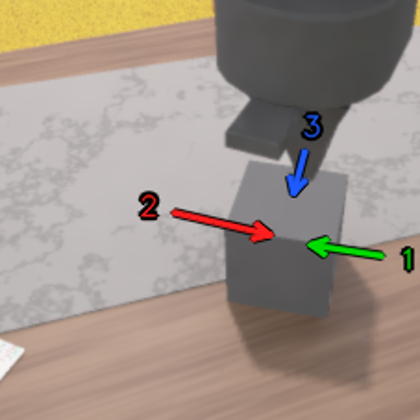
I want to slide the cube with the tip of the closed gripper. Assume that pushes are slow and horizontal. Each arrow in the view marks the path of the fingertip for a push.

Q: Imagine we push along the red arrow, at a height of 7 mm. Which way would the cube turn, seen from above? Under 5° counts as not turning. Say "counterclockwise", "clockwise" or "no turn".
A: clockwise
